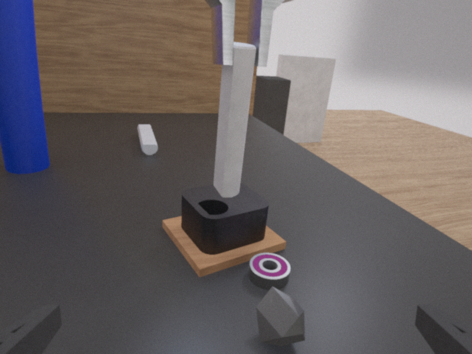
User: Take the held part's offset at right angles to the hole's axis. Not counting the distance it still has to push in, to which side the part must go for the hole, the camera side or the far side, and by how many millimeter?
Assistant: To the camera side, 4 mm.
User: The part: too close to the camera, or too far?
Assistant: Too far
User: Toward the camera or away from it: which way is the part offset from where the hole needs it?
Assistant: Away
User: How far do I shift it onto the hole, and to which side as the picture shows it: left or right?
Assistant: 9 mm to the left
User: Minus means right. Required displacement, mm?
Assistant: 9 mm
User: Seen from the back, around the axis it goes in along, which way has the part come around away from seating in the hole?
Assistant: Clockwise
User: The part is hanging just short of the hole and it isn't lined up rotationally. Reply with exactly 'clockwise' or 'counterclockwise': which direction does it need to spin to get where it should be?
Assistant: counterclockwise
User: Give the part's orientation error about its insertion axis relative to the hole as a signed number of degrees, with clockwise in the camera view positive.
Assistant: 8°
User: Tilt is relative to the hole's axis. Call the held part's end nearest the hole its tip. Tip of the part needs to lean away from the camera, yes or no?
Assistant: No
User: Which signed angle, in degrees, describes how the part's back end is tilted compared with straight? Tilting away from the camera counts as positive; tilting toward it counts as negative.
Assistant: -5°
